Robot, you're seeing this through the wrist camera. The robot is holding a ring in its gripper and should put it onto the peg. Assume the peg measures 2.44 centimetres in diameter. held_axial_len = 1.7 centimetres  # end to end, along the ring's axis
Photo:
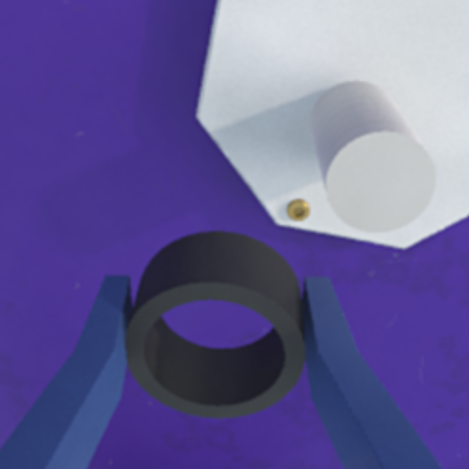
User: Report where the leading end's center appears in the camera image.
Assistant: (219,300)

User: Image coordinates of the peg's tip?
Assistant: (381,184)

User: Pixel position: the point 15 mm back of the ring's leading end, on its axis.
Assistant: (214,350)

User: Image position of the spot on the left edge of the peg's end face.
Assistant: (326,192)

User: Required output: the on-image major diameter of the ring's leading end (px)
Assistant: 163 px

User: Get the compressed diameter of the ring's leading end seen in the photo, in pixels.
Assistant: 130 px

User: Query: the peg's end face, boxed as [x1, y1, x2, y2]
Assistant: [325, 131, 435, 232]

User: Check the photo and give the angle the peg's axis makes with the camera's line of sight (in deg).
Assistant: 29 degrees

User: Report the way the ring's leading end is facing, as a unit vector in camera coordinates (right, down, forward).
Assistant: [0.06, -0.63, 0.77]

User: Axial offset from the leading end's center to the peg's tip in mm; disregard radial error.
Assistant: 20.3 mm

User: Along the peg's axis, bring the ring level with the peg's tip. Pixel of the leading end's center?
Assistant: (221,246)

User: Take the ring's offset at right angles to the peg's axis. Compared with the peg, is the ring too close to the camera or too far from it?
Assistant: Too far

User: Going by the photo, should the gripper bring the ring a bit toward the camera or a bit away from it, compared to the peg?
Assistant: A bit toward the camera, 8.9 mm.

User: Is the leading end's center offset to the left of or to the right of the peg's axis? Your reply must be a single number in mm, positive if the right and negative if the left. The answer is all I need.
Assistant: -36.8

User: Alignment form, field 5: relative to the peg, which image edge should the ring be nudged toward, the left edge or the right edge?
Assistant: Right edge
